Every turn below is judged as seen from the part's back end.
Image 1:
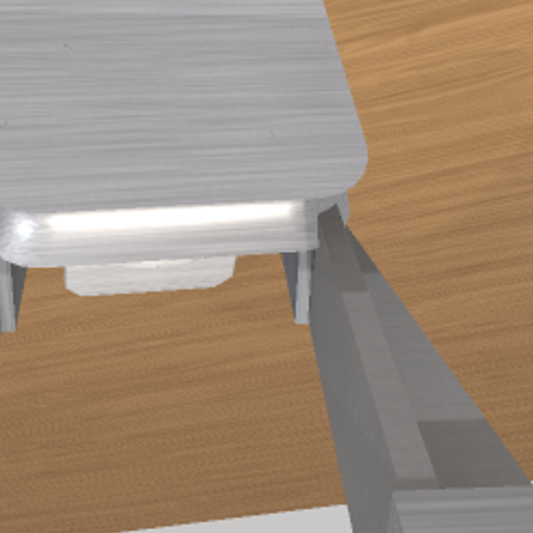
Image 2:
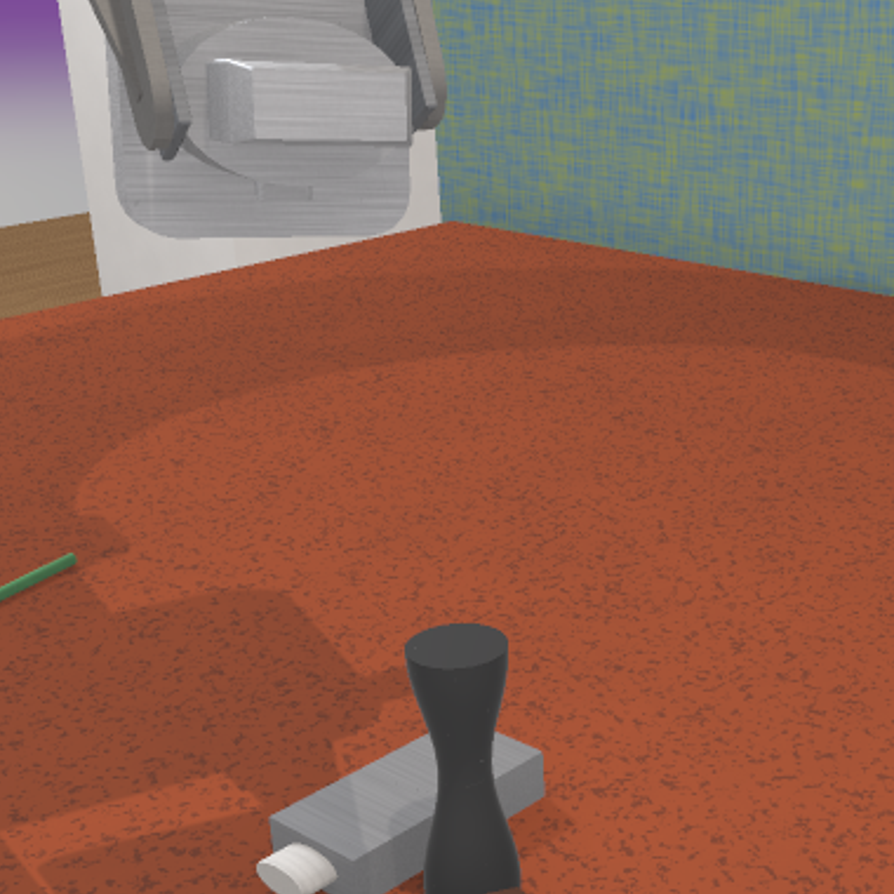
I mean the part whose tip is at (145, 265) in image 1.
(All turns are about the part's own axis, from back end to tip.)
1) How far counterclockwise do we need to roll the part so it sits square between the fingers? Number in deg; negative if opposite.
-5
